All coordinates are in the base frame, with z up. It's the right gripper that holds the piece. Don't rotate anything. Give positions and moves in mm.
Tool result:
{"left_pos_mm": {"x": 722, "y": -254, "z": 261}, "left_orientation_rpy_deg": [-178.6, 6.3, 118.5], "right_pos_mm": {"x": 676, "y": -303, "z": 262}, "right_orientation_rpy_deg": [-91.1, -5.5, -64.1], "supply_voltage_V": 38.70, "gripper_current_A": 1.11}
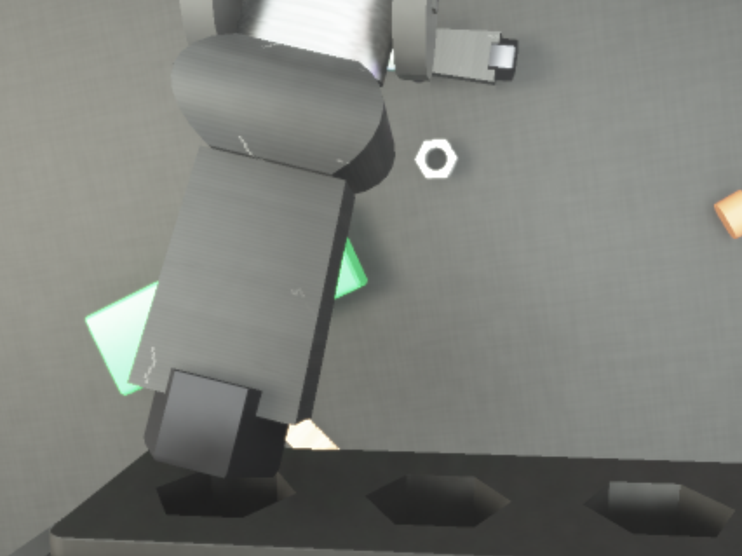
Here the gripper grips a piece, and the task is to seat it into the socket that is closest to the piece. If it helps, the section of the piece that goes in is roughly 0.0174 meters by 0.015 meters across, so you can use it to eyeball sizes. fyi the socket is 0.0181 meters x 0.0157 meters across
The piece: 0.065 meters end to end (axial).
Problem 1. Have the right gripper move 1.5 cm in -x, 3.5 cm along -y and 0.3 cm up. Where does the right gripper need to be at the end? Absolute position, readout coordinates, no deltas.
{"x": 661, "y": -338, "z": 265}
